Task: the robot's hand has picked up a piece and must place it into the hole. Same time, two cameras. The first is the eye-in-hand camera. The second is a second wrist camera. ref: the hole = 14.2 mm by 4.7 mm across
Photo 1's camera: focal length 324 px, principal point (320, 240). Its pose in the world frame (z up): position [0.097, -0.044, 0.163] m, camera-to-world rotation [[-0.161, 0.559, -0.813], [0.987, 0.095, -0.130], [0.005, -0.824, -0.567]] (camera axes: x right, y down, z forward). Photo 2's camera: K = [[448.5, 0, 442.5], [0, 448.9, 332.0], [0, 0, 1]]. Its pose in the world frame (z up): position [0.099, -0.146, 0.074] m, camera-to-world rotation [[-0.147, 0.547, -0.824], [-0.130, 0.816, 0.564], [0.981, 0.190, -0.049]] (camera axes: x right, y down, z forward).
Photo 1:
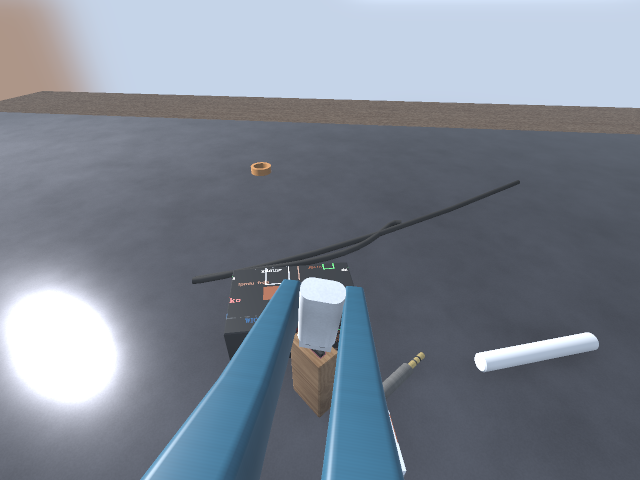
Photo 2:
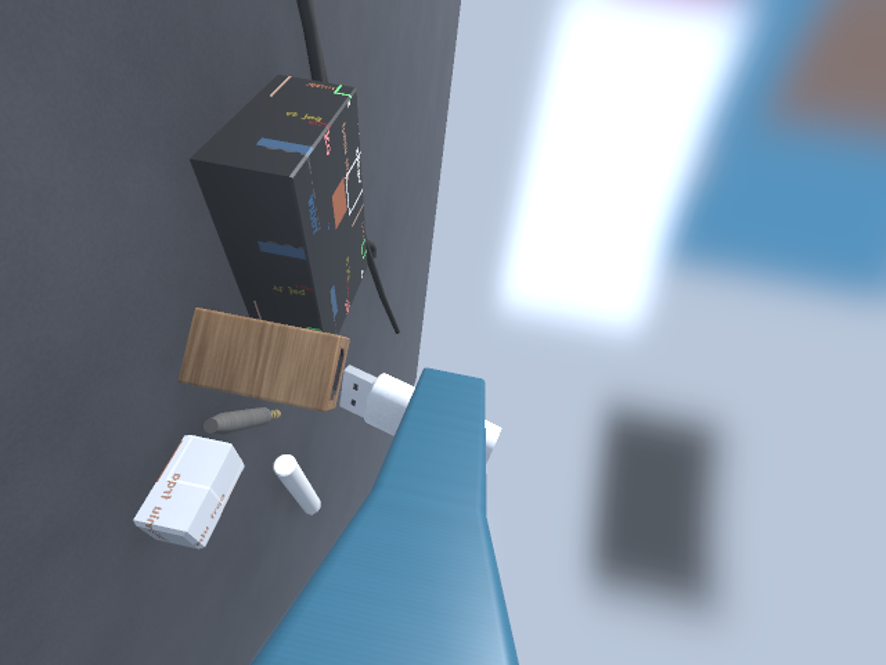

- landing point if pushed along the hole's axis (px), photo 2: (335, 381)
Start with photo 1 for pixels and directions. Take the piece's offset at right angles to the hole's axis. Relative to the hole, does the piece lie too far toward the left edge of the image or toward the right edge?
It lies too far toward the right edge.
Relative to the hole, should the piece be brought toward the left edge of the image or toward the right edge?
It should be brought toward the left edge.
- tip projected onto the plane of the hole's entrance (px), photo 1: (315, 349)
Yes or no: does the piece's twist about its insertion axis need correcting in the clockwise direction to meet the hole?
Yes
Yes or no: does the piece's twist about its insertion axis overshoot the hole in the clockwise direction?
No
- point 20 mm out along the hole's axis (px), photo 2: (407, 387)
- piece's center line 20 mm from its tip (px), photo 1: (318, 323)
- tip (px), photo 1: (315, 344)
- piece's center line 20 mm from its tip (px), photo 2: (409, 414)
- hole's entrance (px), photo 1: (313, 344)
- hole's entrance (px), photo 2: (337, 373)
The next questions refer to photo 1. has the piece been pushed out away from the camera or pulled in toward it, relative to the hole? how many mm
pulled in toward the camera, 2 mm
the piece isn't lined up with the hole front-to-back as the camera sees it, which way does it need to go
back, away from the camera
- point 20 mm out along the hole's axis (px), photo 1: (313, 314)
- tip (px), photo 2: (345, 383)
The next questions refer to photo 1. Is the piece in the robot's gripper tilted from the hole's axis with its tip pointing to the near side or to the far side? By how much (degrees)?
14° to the far side
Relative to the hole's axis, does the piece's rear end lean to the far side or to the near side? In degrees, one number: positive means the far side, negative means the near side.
-14
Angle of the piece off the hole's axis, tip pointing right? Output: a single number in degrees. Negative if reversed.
-3
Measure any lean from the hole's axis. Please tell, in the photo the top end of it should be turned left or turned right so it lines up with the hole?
left
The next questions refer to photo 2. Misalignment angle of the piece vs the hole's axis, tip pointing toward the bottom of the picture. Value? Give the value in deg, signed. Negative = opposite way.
-13
